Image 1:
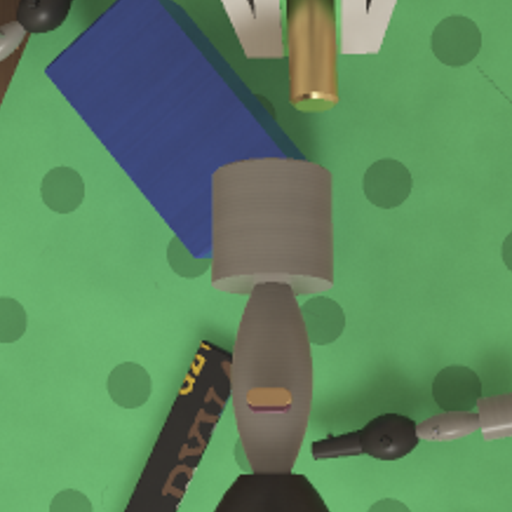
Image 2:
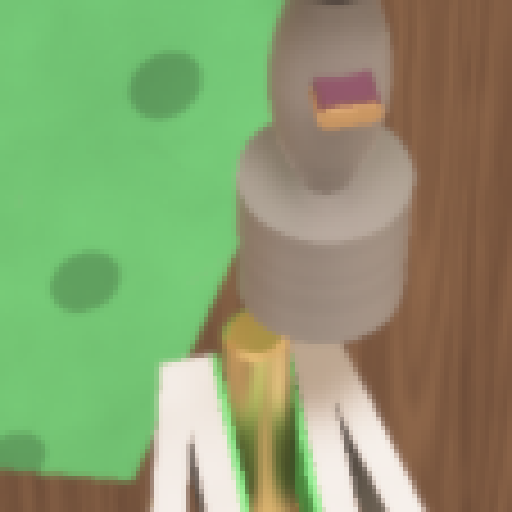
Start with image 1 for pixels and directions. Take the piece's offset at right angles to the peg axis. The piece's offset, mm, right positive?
-5 mm

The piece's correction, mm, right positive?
5 mm

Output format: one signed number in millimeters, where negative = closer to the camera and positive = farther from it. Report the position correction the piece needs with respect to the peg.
3

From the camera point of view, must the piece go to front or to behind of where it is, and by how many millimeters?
To behind, 3 mm

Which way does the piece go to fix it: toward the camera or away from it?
Away from the camera, 3 mm.

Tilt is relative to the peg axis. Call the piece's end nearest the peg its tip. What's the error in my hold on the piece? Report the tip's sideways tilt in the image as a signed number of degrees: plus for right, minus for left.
2.1°

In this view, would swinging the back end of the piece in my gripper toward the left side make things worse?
Yes
